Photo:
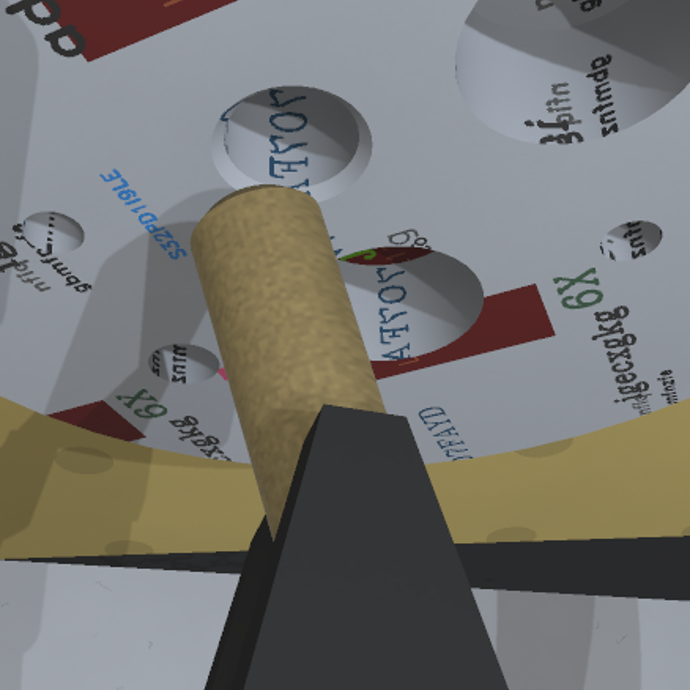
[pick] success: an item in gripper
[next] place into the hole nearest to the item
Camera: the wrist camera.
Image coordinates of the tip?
(251, 217)

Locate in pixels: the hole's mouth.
(291, 150)

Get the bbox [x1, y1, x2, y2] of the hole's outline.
[224, 96, 359, 197]

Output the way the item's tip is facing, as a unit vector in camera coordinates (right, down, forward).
[-0.27, -0.93, 0.27]

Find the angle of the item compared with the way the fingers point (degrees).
18°

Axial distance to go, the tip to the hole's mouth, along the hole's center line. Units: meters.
0.0117 m

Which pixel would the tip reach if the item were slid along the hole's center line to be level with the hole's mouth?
(251, 140)

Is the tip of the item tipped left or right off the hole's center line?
Left

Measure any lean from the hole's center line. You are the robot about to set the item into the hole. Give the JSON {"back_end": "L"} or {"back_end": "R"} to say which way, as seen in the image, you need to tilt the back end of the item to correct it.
{"back_end": "L"}

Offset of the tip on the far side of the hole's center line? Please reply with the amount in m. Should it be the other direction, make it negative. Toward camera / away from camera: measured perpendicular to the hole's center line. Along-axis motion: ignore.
-0.0015

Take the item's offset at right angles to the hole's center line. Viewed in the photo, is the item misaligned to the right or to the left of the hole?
Left

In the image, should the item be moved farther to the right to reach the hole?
Yes

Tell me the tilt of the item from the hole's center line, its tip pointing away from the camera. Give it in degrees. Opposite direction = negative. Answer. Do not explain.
-7

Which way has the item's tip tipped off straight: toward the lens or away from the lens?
Toward the lens, by 7°.
